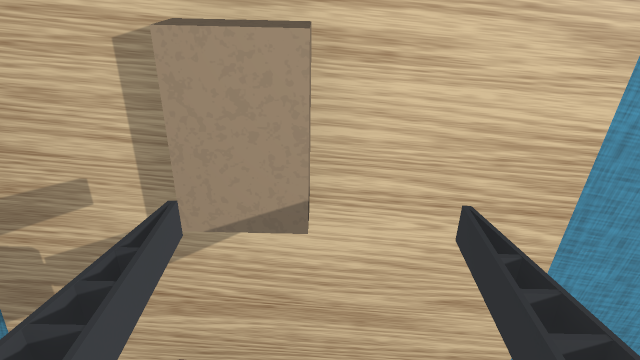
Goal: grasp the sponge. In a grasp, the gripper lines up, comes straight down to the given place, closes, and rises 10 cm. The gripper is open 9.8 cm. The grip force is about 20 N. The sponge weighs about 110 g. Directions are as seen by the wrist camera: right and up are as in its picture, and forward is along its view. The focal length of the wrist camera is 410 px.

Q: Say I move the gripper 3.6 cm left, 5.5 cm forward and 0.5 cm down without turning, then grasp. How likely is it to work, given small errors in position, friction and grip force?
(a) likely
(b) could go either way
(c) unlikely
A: a
